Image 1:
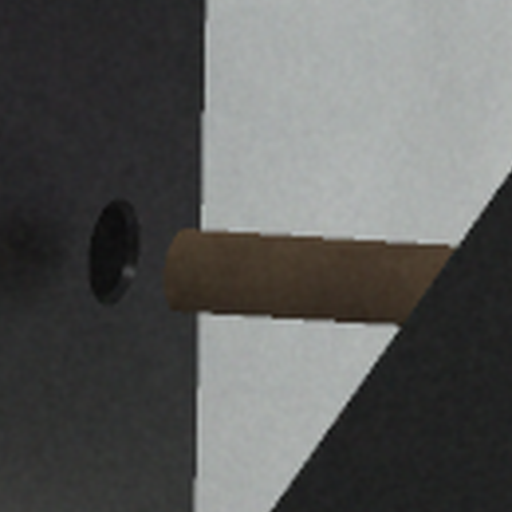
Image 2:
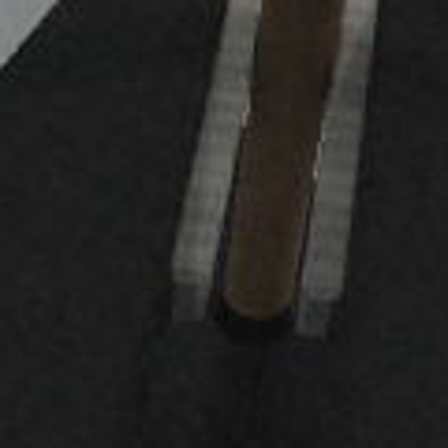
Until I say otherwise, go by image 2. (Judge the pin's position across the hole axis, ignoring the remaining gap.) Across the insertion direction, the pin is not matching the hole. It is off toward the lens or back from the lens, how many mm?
Toward the lens, 1.0 mm.

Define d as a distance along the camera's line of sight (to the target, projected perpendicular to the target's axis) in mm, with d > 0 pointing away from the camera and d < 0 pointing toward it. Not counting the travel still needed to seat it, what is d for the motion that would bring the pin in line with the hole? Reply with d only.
1.0
